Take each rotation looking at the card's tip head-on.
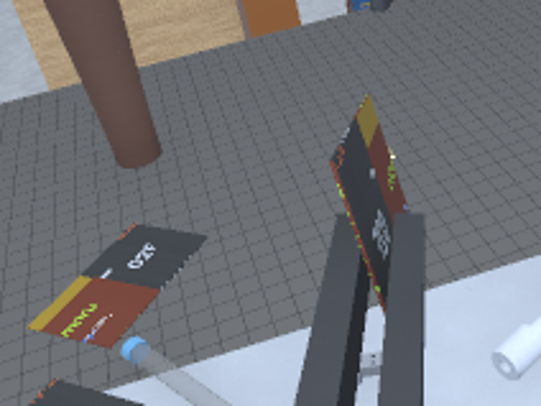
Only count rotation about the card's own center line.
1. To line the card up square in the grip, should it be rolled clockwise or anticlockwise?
anticlockwise
